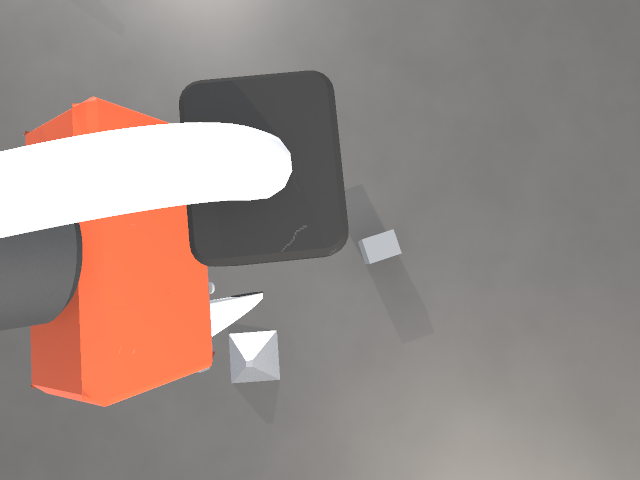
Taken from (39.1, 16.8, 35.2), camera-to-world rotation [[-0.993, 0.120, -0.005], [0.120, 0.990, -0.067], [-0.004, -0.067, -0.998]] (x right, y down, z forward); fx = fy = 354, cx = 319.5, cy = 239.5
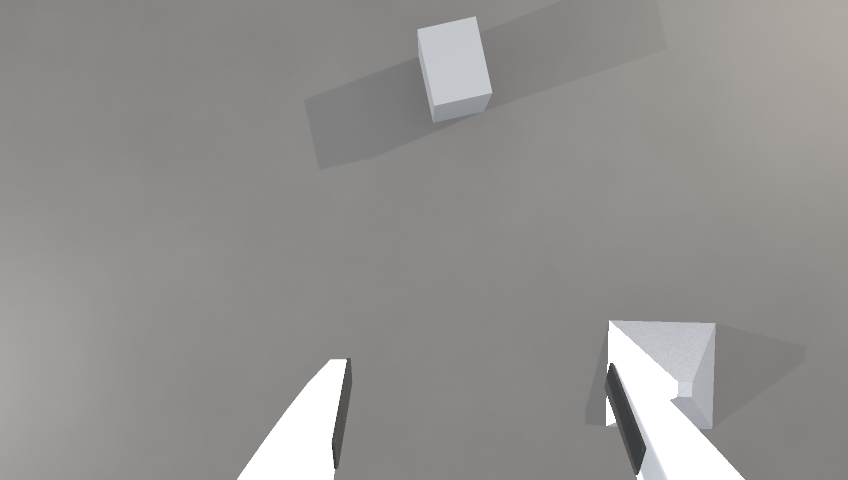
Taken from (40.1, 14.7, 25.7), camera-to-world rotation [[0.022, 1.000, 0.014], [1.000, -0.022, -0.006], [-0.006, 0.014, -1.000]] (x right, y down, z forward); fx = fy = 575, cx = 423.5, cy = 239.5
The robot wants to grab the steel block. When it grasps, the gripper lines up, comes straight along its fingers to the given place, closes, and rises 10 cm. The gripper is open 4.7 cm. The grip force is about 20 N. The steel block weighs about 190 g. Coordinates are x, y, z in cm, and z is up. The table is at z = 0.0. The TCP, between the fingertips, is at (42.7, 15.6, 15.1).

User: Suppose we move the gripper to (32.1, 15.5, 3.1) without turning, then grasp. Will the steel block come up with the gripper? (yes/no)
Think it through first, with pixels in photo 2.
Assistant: Open fingertips: (384, 25) and (504, 27)
Their height above the table: 3.1 cm
Way in: clear.
The fingers overlap it by 0.5 cm from their tips.
Width at the pads: 2.3 cm
Once gripped, the pads press on it about 10° from head-on.
Weight: about 190 g
Center of mass: (452, 73)
The pads can hold that.
Answer: yes

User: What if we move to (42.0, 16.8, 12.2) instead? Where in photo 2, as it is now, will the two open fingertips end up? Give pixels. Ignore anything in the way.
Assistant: (419, 311) and (619, 314)
